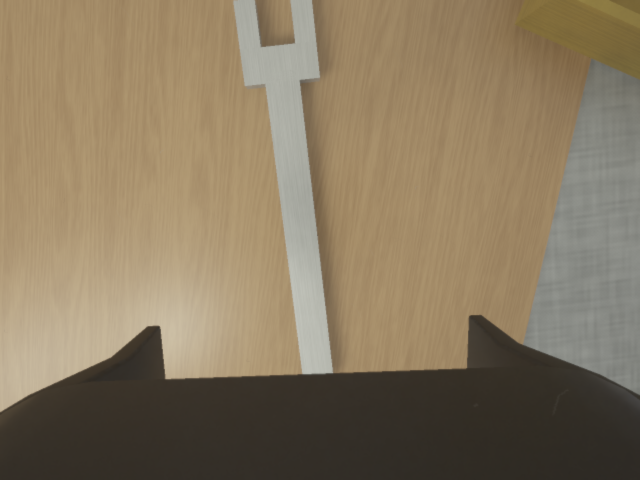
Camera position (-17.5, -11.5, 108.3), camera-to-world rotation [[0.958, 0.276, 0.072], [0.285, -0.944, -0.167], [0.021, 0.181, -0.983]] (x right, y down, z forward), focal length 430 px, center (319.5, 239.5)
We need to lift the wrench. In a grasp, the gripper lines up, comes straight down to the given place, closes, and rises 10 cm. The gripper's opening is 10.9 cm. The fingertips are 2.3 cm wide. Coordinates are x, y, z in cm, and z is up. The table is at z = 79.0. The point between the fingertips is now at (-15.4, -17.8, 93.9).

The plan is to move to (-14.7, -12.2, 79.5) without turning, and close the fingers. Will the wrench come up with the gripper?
Yes.
